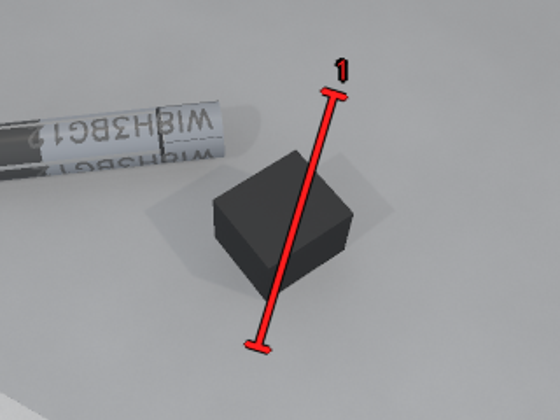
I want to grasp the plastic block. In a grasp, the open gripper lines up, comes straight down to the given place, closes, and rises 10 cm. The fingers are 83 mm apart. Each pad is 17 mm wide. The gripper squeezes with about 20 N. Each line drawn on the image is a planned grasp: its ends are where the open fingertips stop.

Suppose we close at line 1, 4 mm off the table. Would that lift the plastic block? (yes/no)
yes
